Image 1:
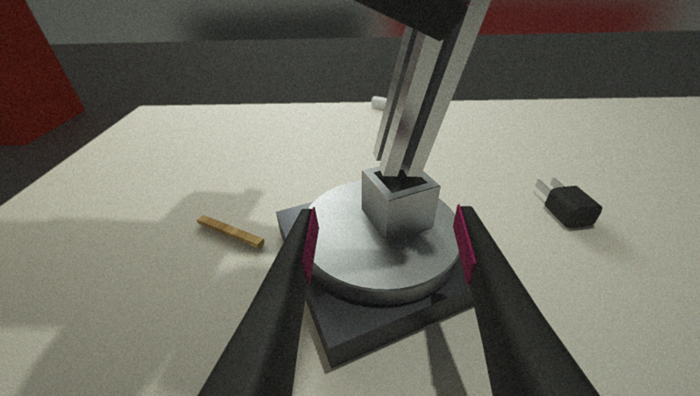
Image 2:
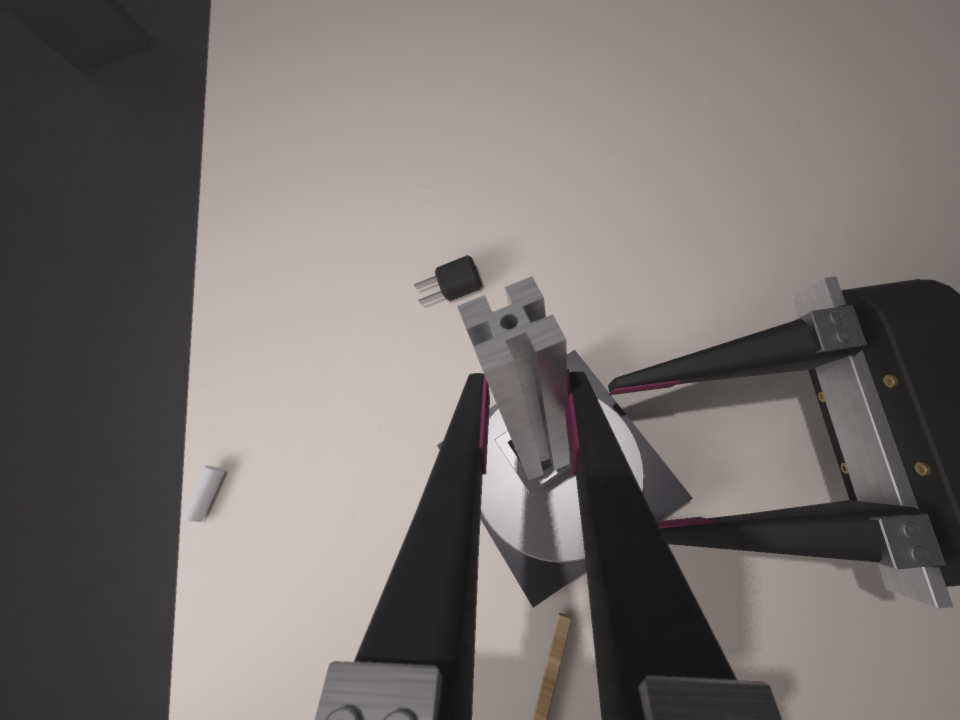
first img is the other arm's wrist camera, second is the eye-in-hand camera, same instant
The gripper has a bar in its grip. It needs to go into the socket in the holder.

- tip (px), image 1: (395, 164)
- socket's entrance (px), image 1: (399, 177)
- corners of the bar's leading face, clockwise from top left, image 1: (372, 152), (407, 154), (420, 176), (382, 176)
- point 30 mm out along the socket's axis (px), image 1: (404, 125)
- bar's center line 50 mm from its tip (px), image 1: (428, 65)
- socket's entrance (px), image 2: (537, 448)
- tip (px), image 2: (540, 452)
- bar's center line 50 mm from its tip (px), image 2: (531, 414)
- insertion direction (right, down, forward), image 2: [0.21, 0.27, 0.94]
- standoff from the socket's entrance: 9.2 mm
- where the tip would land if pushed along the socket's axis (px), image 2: (541, 453)
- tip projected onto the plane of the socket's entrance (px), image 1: (394, 179)

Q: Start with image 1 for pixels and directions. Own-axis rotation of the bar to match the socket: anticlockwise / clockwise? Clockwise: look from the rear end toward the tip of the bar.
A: anticlockwise

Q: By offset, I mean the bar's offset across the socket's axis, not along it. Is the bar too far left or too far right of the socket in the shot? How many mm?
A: Left, 2.5 mm

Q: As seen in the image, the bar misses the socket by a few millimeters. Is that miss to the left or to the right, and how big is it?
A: To the left, 2.5 mm

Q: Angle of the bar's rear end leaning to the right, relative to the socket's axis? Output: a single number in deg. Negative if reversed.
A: 11.7

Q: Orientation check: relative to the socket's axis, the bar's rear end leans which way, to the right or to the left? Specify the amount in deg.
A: right, 11.7 degrees

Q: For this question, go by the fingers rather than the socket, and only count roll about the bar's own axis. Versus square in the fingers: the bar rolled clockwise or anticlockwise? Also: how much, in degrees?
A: anticlockwise, 20.7 degrees

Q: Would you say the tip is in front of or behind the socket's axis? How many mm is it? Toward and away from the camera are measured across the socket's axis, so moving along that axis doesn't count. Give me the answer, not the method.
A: in front, 2.2 mm
